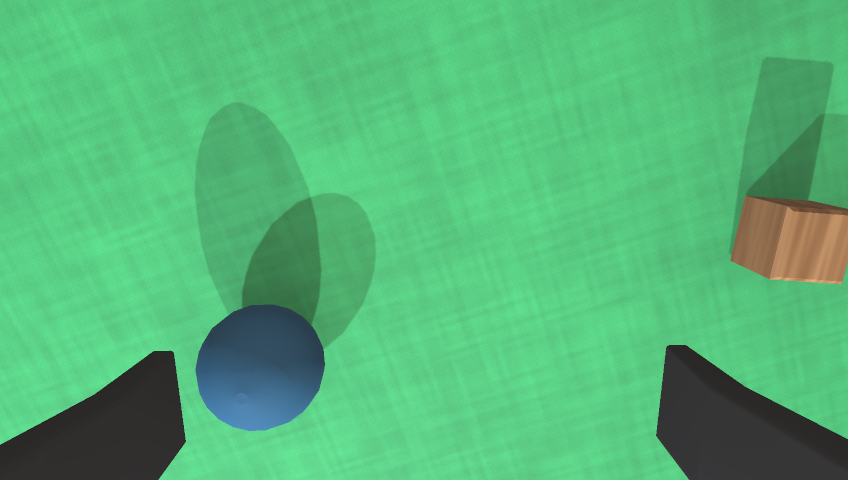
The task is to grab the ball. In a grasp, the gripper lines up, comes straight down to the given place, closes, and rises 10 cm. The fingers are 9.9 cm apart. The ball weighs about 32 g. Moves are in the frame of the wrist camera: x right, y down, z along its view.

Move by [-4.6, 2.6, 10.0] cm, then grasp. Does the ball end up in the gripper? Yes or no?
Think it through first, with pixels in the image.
Open fingertips: [184, 385] and [431, 382]
Their height above the table: 1.7 cm
Way in: clear.
The fingers overlap it by 2.9 cm from their tips.
Width at the pads: 4.6 cm
Once gripped, the pads press on it about 10° from head-on.
Weight: about 32 g
Center of mass: [262, 365], 1.2 cm horizontally from the middle of where it's gripped
The pads can hold that.
Answer: Yes
